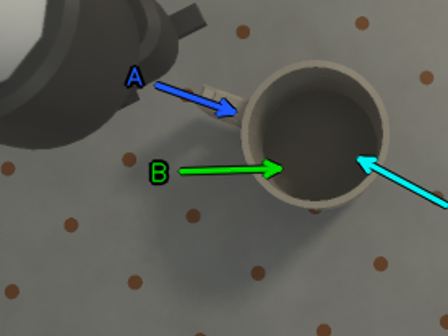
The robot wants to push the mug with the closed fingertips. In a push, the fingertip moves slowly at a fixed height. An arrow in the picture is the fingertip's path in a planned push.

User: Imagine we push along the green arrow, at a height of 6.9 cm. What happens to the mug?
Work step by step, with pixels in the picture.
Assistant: The push goes from [181, 171] to [278, 168].
In the picture, it goes mostly right.
The center of mass is at [308, 138]. Projected to the push's height, it's at [305, 132].
The push's line passes below the center of mass.
Pushing right, below the center of mass, turns it counterclockwise.
Answer: It slides, and turns counterclockwise by about 15° (seen from above).
